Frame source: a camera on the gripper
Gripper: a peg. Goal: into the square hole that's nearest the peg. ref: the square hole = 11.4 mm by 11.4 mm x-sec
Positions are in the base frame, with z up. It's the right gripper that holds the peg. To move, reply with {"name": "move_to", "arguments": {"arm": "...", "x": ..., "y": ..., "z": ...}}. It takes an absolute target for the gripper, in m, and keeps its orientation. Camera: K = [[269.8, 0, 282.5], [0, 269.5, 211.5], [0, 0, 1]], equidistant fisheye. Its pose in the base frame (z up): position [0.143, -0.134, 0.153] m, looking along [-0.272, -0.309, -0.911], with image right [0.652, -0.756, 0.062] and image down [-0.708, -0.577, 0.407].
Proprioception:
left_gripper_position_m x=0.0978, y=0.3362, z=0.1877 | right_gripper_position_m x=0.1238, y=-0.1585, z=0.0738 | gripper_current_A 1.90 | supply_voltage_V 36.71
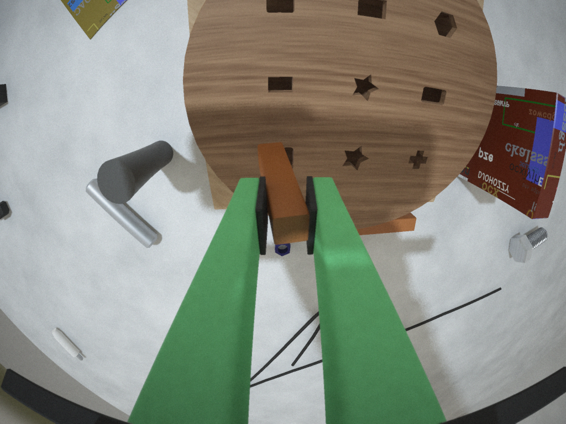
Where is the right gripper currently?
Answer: x=0.1238, y=-0.1585, z=0.0738
